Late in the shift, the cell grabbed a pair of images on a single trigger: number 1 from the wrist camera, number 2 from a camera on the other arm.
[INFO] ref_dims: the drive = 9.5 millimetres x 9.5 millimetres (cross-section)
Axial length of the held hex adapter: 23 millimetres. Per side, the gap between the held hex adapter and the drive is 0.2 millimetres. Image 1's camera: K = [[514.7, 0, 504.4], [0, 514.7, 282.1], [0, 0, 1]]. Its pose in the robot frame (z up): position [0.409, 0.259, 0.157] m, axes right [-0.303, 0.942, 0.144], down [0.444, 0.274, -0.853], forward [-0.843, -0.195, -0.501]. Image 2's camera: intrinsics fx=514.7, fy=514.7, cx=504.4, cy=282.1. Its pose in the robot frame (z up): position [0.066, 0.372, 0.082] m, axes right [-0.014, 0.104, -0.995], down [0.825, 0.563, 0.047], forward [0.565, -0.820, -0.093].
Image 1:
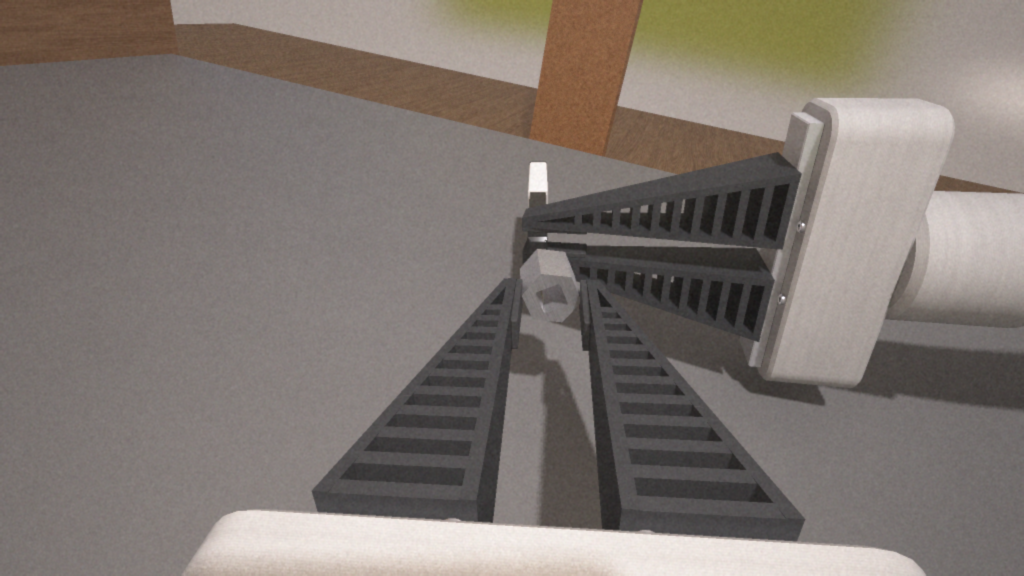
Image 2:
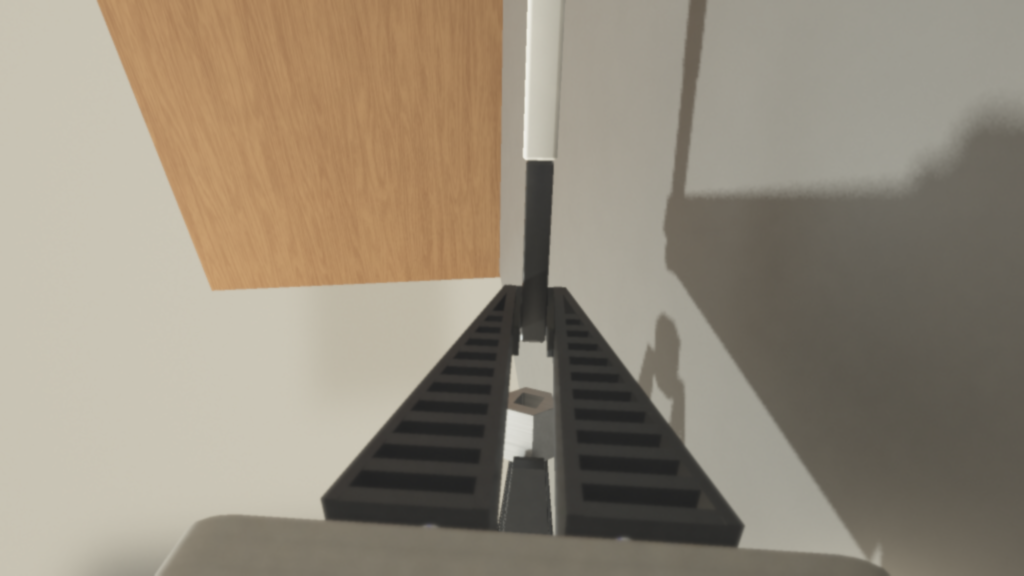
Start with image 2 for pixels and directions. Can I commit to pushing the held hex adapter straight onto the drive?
No. Swing the held hex adapter's tail end 4 degrees away from the camera, pivoting on its leading end. Twist it 21 degrees clockwise, as seen from its tail end. Shift the held hex adapter 4.1 mm away from the camera. Then guide it straight on.
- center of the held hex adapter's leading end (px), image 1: (547, 271)
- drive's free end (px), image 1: (537, 247)
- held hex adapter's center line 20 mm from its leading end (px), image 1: (551, 295)
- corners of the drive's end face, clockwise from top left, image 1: (528, 240), (545, 240), (545, 255), (528, 255)
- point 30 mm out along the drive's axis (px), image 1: (537, 278)
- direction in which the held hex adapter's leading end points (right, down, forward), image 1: [-0.01, -0.47, 0.88]
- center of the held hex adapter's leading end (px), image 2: (529, 400)
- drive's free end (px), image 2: (533, 338)
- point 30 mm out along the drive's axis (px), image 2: (530, 404)
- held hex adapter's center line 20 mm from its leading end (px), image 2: (527, 444)
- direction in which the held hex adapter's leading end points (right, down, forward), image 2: [0.02, -0.96, -0.28]
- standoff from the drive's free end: 25.1 mm
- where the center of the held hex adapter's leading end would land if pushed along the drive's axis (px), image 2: (531, 343)
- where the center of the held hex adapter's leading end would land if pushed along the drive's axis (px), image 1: (546, 246)
